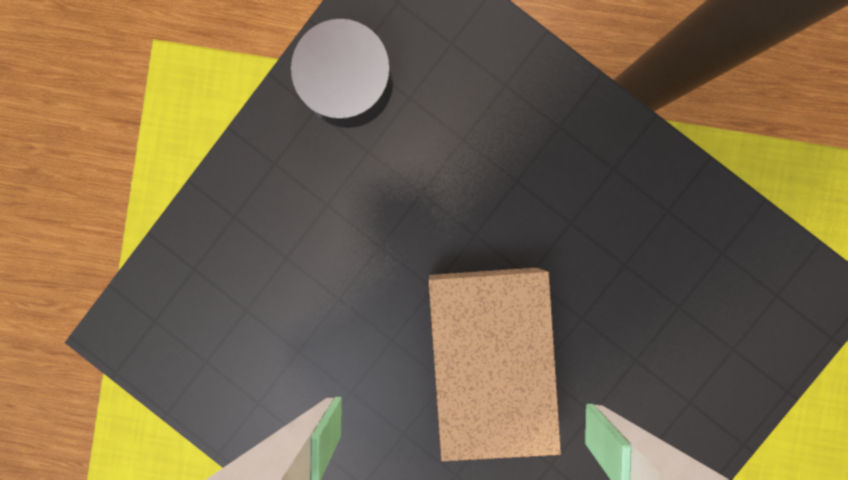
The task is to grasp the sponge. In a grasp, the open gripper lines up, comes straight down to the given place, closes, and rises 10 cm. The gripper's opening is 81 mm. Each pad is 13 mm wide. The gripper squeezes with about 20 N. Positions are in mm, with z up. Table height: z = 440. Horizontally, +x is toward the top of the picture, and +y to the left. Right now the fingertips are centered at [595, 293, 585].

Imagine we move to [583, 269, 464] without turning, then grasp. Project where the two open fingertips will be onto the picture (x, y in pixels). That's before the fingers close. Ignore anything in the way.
[423, 354] and [556, 357]

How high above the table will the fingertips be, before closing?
24 mm

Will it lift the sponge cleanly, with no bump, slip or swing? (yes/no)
yes

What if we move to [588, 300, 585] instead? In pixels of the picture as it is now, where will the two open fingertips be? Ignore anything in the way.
[320, 439] and [563, 447]
